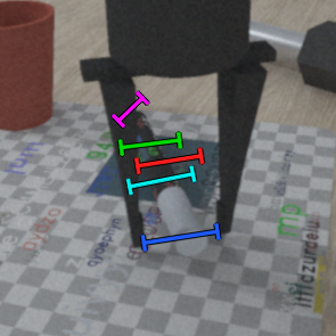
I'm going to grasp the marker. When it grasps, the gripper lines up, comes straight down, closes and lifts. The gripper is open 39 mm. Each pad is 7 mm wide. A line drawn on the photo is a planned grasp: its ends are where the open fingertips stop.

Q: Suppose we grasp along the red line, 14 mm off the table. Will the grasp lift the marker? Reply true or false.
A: false
